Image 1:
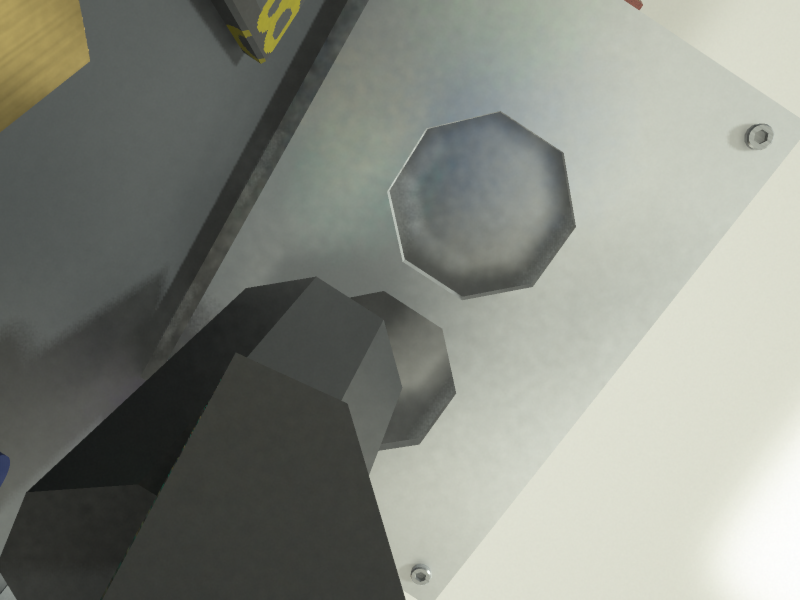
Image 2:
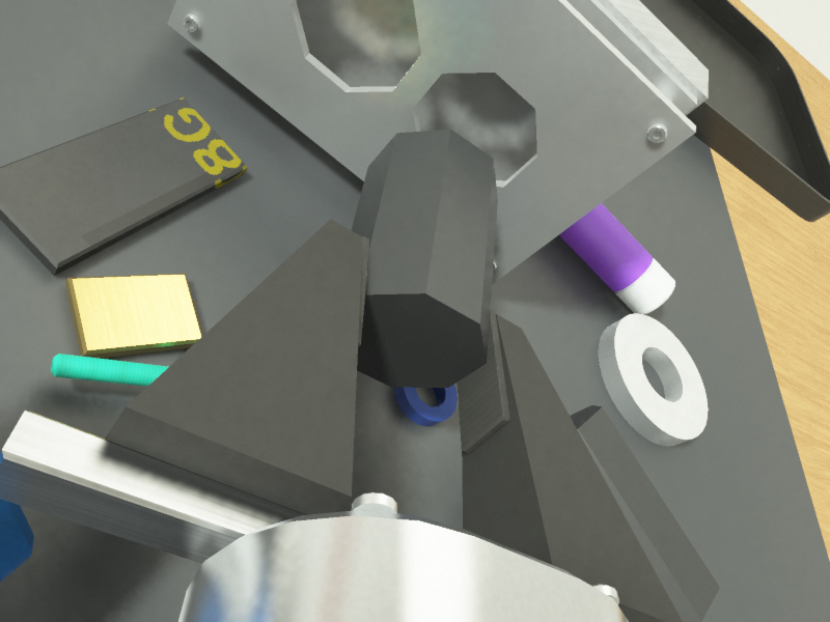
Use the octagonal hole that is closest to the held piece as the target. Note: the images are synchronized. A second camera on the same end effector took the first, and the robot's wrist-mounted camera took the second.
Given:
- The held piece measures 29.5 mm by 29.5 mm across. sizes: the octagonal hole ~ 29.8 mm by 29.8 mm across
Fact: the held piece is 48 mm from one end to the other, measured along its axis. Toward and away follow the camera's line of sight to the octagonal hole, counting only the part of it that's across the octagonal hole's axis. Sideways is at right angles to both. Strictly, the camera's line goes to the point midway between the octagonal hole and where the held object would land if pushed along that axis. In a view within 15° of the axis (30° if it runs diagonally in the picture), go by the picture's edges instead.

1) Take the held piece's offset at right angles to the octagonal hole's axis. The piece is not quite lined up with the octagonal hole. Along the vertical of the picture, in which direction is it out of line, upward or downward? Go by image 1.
Upward

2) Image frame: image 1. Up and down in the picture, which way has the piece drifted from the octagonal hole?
Up

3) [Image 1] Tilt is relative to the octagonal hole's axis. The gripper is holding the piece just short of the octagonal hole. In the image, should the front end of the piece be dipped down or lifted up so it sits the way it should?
down

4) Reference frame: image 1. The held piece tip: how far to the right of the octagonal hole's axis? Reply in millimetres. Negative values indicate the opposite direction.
-8

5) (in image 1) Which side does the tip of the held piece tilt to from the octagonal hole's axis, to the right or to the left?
right

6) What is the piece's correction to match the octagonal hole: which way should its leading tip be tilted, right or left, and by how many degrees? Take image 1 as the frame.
Left, 5 degrees
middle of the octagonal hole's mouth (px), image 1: [369, 375]
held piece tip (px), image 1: [307, 364]
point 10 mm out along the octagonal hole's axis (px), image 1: [359, 395]
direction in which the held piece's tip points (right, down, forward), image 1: [0.20, -0.40, 0.89]
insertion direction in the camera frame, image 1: [0.12, -0.23, 0.97]
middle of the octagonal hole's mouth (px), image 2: [474, 132]
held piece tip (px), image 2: [433, 183]
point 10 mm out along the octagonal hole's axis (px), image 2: [463, 154]
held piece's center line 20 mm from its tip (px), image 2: [423, 242]
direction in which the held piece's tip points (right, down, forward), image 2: [0.12, -0.77, 0.63]
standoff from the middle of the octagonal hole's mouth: 12 mm
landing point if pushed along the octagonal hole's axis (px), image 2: [447, 156]
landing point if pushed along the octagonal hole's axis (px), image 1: [325, 342]
